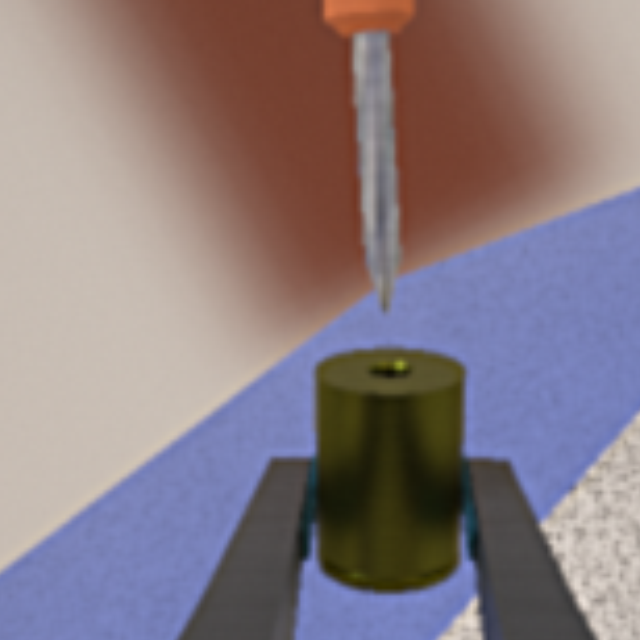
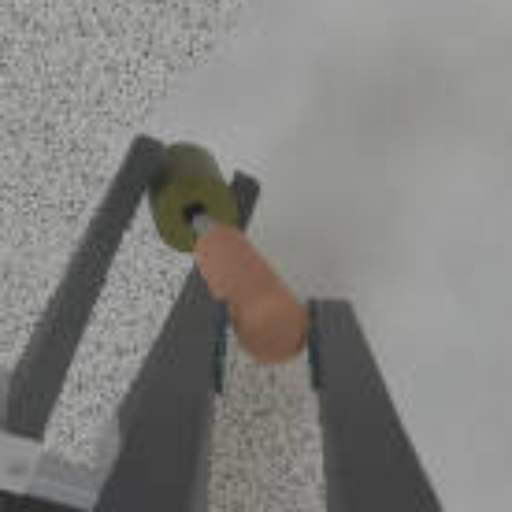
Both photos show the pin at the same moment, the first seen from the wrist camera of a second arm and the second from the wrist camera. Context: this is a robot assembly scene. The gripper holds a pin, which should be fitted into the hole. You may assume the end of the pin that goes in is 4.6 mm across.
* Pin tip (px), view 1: [386, 313]
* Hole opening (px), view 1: [390, 369]
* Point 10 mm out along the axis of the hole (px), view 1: [390, 296]
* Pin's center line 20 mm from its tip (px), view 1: [377, 159]
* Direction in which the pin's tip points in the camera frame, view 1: [0.06, 0.97, 0.22]
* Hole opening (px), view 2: [195, 214]
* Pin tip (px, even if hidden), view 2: [199, 218]
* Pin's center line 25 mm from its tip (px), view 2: [214, 239]
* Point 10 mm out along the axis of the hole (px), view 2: [200, 229]
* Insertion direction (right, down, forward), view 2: [-0.17, -0.39, 0.91]
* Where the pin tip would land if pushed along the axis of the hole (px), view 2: [195, 208]
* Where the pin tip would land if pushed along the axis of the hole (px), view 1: [385, 366]

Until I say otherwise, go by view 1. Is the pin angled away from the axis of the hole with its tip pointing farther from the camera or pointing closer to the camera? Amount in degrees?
8° closer

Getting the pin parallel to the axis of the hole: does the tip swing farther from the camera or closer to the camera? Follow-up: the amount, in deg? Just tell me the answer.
8° farther

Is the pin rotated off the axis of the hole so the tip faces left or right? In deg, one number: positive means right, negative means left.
4

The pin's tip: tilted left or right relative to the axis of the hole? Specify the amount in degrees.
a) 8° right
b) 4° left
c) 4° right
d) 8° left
c
